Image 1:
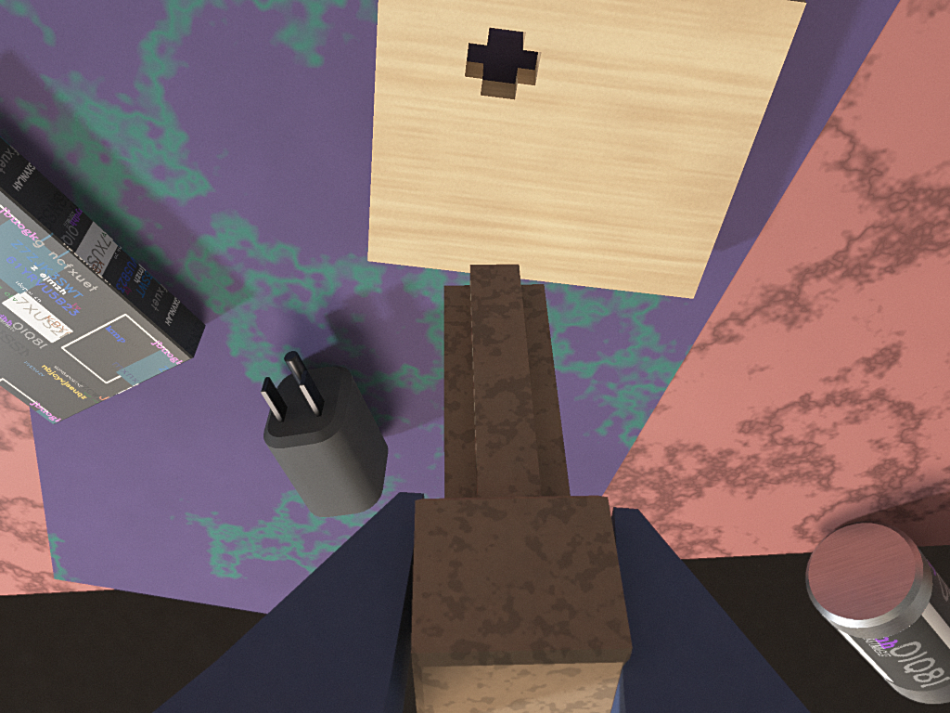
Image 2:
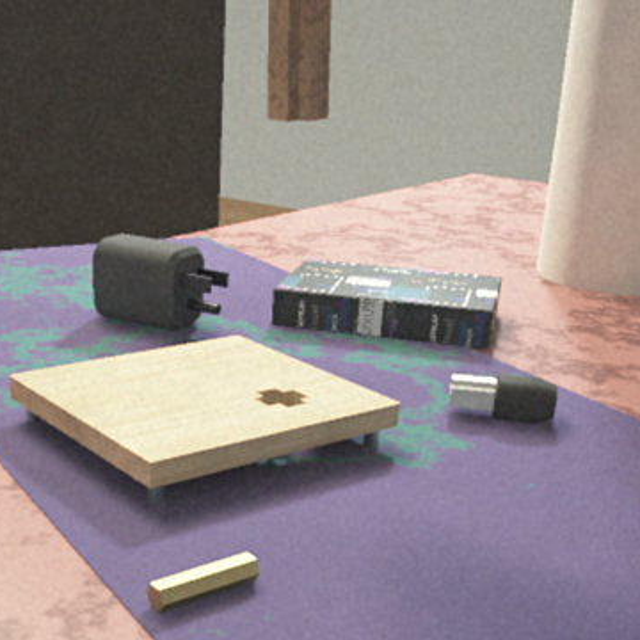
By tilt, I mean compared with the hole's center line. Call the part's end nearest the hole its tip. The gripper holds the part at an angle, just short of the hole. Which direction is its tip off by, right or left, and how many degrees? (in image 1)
Left, 3.7 degrees

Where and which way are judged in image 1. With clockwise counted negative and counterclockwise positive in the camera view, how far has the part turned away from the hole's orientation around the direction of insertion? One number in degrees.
+6.5°
